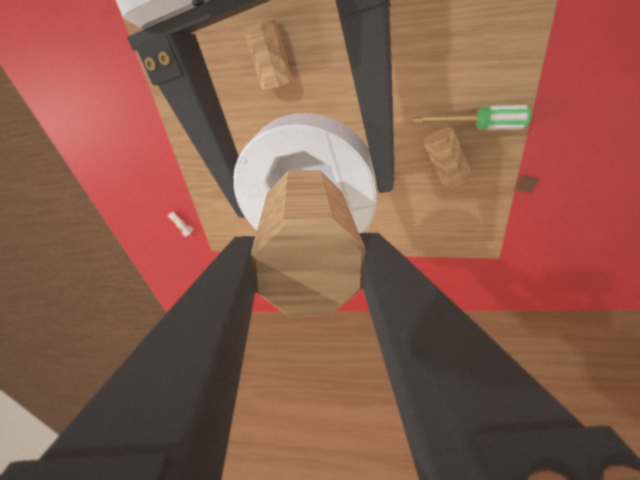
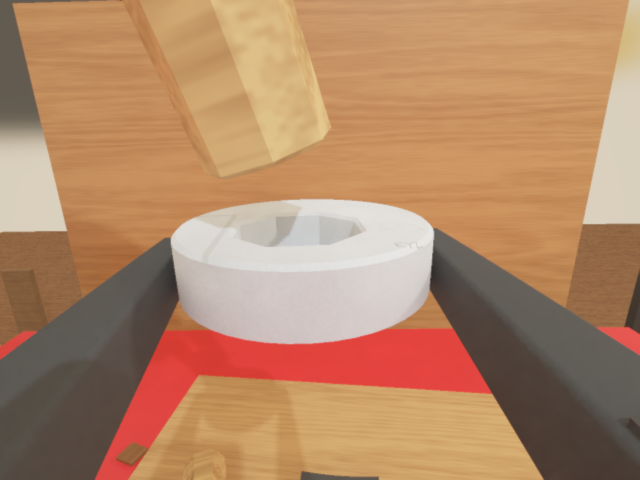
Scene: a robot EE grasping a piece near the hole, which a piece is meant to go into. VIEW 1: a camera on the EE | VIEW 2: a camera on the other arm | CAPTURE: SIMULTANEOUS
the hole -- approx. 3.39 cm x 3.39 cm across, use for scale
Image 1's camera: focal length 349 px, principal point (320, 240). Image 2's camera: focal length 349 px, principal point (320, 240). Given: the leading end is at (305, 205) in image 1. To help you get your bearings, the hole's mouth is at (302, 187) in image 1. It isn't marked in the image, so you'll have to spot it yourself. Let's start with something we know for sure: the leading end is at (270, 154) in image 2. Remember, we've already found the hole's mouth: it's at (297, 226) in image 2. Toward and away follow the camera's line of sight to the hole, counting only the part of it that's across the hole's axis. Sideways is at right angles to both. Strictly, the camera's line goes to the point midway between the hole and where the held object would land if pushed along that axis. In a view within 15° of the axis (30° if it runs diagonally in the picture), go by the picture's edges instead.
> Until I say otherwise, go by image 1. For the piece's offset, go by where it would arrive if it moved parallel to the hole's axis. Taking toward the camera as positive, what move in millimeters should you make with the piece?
-4.4 mm

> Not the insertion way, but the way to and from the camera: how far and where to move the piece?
4.4 mm farther from the camera

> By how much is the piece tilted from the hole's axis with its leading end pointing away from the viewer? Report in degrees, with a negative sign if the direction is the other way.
18

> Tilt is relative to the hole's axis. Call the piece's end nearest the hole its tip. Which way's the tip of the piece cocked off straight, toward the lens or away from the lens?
Away

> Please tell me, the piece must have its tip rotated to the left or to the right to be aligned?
To the right.

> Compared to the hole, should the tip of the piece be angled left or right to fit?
Right.

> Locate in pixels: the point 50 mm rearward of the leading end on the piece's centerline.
(308, 258)

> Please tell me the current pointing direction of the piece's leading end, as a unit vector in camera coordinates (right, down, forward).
[-0.06, -0.41, 0.91]

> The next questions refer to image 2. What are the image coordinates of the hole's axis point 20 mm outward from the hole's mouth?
(294, 151)

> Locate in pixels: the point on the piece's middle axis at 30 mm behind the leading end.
(220, 25)

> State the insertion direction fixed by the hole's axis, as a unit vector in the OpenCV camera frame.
[0.02, 0.96, 0.29]

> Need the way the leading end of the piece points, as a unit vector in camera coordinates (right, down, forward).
[0.31, 0.85, 0.42]

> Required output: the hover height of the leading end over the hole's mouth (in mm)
19.4 mm

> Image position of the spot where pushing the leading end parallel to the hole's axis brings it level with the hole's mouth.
(274, 227)

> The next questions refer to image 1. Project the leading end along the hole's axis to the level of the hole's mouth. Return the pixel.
(314, 184)

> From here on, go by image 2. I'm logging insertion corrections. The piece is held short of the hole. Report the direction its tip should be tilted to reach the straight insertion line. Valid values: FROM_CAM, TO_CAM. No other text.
TO_CAM

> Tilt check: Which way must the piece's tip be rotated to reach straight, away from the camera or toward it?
The tip must be rotated 8° toward the camera.
